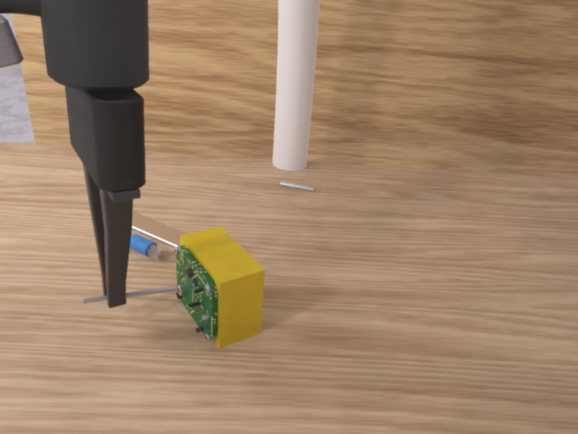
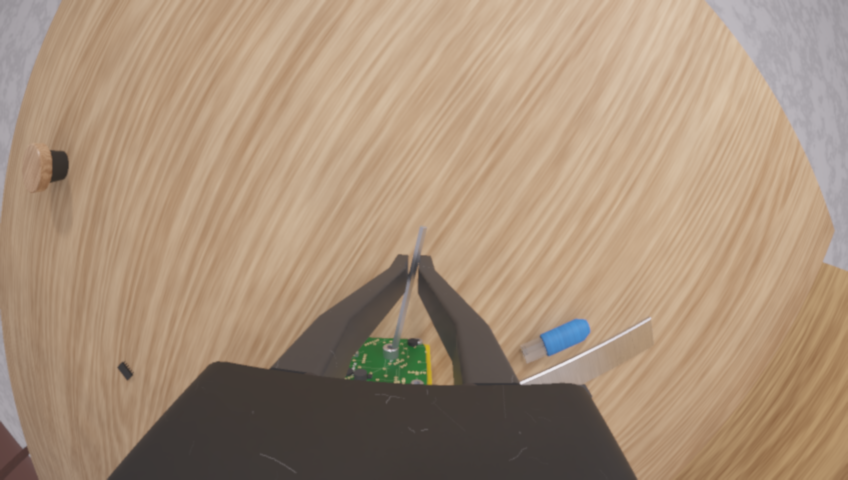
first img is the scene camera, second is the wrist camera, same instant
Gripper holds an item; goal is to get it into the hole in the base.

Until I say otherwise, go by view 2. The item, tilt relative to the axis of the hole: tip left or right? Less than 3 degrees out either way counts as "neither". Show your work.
Tip at [394, 347]
50 mm back along its center line: [414, 266]
If it were straight, that would be at [395, 263]
The difference has a component of 18.7 px right
At about 1.93 px/mm, that's 18.7 / 1.93 = 9.7 mm
Its tail end leans asin(9.7 / 50) = 11° that way, so its tip points left
Final answer: Left
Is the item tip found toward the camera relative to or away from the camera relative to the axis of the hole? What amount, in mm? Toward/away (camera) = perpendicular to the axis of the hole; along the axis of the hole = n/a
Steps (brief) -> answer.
View 2: tip at [394, 347], hole at [390, 346]
View 1: tip at [177, 288], hole at [178, 290]
Let g be the gap along the axis, d the offset away from view 2's camera, and s the offset to the right in view 2
s ≈ 2.3 mm
In view 2 it looks -0.2 mm out along the axis: 0.87 g + 0.49 d = -0.2
In view 1 it looks -2.3 mm across the axis (down is positive): 0.82 d - 0.57 s = -2.3
Solving: g = 0.4 mm, d = -1.2 mm
Final answer: Toward, 1.2 mm
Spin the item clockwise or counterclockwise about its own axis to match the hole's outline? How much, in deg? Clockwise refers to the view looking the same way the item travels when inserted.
Unclear from this view: somewhere between 13 degrees clockwise and 41 degrees counterclockwise. I'd look again from closer, or from another side.
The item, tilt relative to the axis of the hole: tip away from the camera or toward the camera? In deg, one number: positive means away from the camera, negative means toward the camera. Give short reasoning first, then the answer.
Tip at [394, 347]
50 mm back along its center line: [414, 266]
If it were straight, that would be at [395, 263]
The difference has a component of 1.3 px toward the camera
At about 0.55 px/mm, that's 1.3 / 0.55 = 2.4 mm
Its tail end leans asin(2.4 / 50) = 3° that way, so its tip points away from the camera
Final answer: +3
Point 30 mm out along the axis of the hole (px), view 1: [142, 301]
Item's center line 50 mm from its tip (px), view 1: [113, 297]
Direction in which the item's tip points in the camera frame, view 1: [0.92, -0.08, 0.38]
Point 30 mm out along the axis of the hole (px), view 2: [390, 298]
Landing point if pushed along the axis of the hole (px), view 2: [394, 347]
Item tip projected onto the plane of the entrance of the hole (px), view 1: [177, 287]
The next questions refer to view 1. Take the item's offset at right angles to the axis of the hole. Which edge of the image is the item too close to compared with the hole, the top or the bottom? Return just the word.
top
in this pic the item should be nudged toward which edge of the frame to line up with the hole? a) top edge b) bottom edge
b
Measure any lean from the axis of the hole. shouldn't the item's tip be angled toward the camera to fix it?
no
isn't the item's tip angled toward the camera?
yes
